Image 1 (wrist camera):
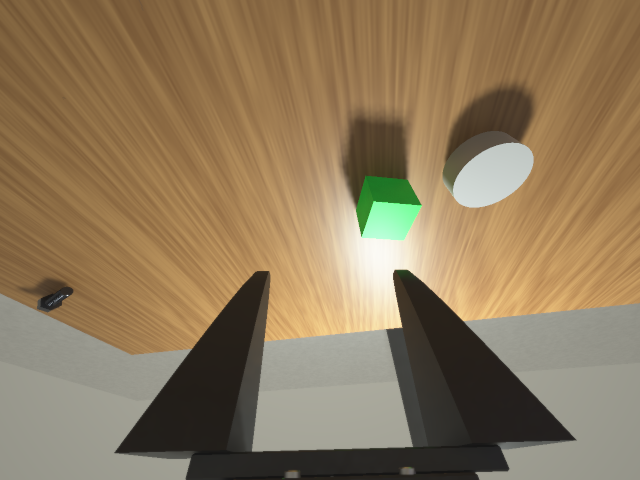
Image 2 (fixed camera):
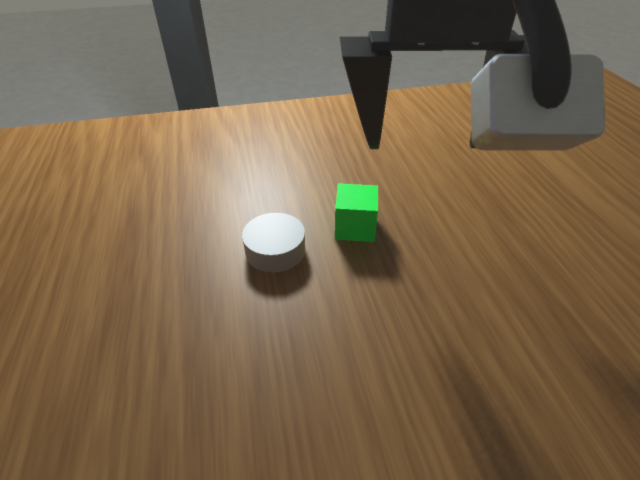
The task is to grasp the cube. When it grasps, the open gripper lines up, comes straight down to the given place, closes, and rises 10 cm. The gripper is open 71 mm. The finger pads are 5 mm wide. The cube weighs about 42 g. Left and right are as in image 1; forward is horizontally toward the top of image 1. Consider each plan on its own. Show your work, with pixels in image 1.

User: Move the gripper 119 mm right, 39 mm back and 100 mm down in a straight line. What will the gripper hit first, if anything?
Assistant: Path of the gripper's tip: (332, 272) to (443, 214)
Height above the table: 90 mm to -10 mm
After 87 mm, a finger hits the cube at (362, 235).
Answer: The cube

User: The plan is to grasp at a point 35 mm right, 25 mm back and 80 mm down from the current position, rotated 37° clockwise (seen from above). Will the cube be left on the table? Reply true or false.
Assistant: Open fingertips: (334, 197) and (390, 234)
Their height above the table: 10 mm
Way in: clear.
The fingers overlap it by 26 mm from their tips.
They meet a corner or a slope.
That's too steep for friction to hold.
Answer: true

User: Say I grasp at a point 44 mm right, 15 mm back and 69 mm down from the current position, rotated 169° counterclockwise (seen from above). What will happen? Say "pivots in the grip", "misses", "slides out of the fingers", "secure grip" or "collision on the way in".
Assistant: Open fingertips: (337, 209) and (418, 221)
Their height above the table: 21 mm
Way in: clear.
The fingers overlap it by 15 mm from their tips.
Width at the pads: 35 mm
Once gripped, the pads press on it head-on.
Weight: about 42 g
Center of mass: (384, 208), 6 mm horizontally from the middle of where it's gripped
The pads can hold that.
Answer: secure grip
